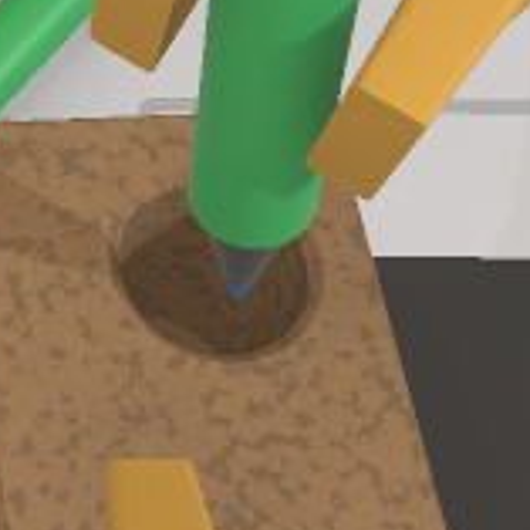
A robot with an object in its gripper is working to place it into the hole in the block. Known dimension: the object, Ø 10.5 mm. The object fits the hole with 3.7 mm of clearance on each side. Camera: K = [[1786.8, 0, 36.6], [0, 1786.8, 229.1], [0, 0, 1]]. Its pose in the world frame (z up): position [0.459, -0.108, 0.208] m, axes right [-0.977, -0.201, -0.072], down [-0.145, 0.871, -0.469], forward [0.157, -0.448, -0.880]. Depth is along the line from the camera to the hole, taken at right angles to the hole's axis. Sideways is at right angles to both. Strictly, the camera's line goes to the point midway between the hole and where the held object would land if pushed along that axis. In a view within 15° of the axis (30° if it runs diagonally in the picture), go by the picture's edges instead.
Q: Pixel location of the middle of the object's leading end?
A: [236, 293]
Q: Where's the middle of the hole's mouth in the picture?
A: [216, 262]
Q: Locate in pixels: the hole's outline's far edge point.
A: [254, 191]
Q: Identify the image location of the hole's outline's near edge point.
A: [177, 337]
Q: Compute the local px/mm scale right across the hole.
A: 11.1
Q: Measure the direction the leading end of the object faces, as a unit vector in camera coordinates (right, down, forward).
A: [0.00, 0.57, 0.82]
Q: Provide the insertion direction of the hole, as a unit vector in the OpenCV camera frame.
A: [-0.15, 0.49, 0.86]
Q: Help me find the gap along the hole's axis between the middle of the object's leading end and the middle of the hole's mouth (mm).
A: 2.7 mm
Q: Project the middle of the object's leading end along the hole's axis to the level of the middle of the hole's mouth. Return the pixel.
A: [228, 307]
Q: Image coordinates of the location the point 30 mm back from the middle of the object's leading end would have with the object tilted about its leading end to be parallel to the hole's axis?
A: [338, 104]
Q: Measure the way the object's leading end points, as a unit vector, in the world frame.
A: [0.04, 0.13, -0.99]
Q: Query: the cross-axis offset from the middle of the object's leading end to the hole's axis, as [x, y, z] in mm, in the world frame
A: [1.8, -4.3, 0.0]
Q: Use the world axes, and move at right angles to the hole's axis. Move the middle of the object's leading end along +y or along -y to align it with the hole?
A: -y
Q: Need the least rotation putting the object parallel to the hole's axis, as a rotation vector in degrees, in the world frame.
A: [-3, -10, -1]
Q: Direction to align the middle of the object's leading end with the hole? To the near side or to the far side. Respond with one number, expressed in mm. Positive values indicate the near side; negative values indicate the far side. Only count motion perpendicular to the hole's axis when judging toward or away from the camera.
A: -3.7
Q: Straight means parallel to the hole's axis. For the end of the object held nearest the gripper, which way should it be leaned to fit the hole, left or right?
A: right
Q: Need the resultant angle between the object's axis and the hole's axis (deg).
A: 10.4°
